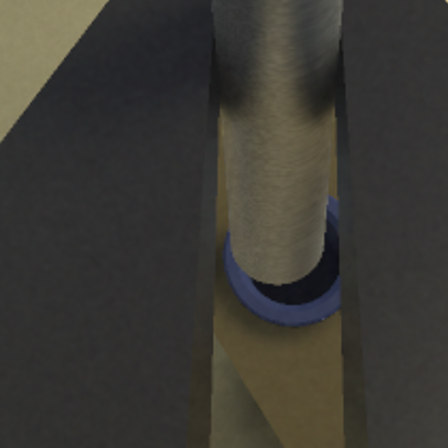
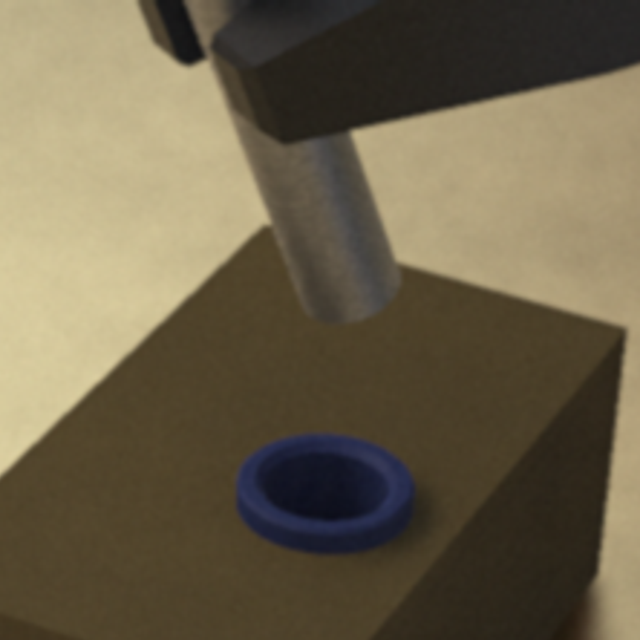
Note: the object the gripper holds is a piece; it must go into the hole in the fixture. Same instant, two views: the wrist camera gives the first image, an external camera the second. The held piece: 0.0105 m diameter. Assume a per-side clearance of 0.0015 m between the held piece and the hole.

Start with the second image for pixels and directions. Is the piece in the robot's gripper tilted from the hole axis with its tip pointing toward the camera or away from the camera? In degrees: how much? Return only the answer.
away, 11 deg
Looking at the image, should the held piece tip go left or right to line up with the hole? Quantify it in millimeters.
left, 1 mm
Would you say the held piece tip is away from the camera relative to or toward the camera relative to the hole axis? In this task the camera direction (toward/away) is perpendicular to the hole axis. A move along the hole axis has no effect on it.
toward
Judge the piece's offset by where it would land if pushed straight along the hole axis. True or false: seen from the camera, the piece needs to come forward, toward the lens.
False
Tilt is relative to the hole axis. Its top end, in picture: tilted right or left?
left
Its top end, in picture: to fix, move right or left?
right
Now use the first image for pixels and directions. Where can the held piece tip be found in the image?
(277, 241)
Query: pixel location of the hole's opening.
(293, 253)
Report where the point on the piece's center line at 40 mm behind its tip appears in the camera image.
(277, 17)
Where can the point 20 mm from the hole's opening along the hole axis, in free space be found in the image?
(292, 238)
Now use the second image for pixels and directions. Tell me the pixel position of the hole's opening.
(326, 480)
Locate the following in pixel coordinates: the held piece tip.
(351, 288)
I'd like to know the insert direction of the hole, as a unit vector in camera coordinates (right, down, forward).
[-0.05, 0.77, 0.63]
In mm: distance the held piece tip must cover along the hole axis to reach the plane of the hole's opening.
24 mm
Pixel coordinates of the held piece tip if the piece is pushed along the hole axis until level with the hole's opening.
(339, 486)
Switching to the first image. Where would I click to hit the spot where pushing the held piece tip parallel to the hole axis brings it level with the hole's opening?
(280, 259)
